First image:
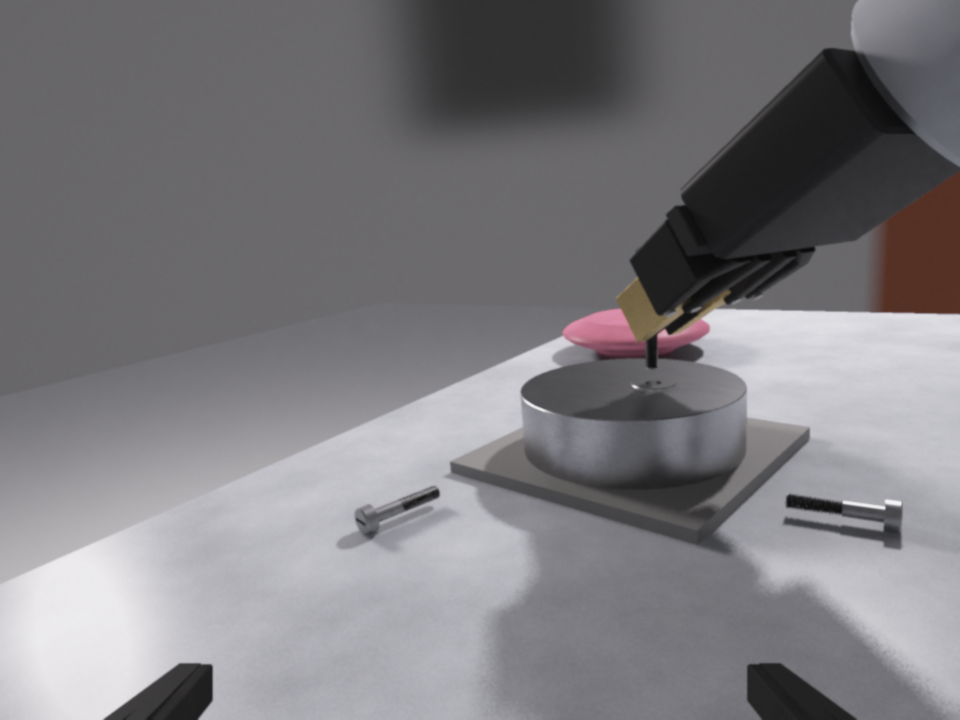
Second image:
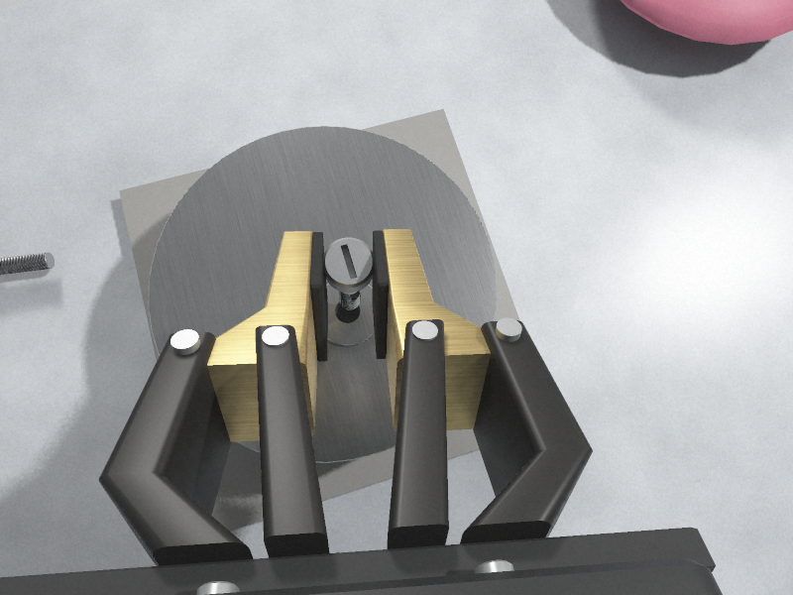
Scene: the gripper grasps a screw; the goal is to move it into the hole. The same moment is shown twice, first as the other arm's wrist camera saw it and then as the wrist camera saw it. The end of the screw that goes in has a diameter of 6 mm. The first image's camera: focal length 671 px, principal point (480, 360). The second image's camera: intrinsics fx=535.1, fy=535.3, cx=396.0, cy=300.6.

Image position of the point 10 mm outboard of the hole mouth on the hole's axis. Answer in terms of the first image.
(652, 362)
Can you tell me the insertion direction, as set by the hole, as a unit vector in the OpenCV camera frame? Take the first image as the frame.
[0.08, 0.97, 0.23]
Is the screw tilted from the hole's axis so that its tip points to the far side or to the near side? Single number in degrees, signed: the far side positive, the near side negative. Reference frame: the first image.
-1.2
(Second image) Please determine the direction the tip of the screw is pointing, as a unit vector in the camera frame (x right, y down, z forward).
[-0.08, 0.22, 0.97]
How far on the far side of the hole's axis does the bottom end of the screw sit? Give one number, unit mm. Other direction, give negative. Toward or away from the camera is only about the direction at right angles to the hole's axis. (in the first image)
2
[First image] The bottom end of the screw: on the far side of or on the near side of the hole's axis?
Far side
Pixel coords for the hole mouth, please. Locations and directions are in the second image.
(347, 310)
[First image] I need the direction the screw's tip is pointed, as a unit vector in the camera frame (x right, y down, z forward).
[0.06, 0.97, 0.21]
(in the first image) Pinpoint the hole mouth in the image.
(653, 382)
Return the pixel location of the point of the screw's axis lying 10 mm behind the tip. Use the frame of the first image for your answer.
(651, 347)
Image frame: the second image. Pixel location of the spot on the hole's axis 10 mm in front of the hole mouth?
(346, 303)
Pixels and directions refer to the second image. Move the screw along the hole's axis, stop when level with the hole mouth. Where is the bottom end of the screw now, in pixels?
(350, 305)
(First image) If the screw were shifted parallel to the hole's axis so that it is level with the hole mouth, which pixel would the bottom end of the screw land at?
(652, 381)
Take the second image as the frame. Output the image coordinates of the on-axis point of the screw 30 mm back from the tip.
(349, 271)
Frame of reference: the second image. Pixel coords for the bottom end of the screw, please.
(350, 300)
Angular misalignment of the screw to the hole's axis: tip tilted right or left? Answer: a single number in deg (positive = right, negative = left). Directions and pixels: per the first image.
-0.9
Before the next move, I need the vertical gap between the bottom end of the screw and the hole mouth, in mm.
7 mm
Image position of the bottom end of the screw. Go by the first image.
(651, 367)
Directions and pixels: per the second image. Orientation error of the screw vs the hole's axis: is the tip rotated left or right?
Left
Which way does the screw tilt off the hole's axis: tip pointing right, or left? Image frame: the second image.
Left
